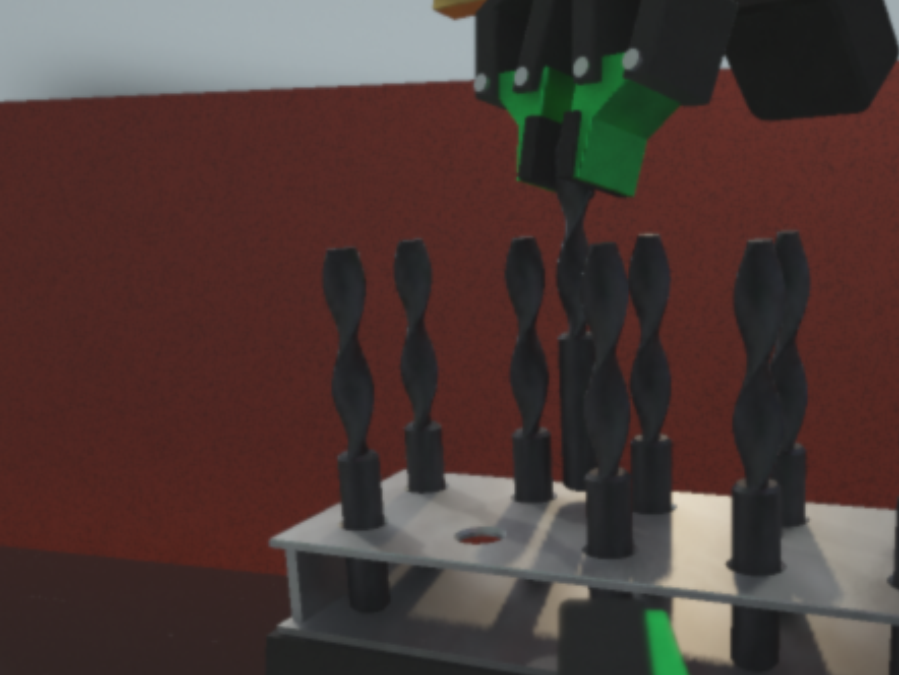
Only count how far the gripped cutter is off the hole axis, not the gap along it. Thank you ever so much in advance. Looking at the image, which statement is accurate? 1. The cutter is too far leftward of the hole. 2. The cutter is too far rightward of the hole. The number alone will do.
2

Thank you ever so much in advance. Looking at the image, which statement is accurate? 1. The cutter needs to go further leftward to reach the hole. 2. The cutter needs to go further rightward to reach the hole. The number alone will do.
1

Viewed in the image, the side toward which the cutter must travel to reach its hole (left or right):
Left

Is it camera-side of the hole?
No.

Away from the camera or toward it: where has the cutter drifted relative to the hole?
Away from it

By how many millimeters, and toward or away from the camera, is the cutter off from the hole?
27.3 mm away from the camera.
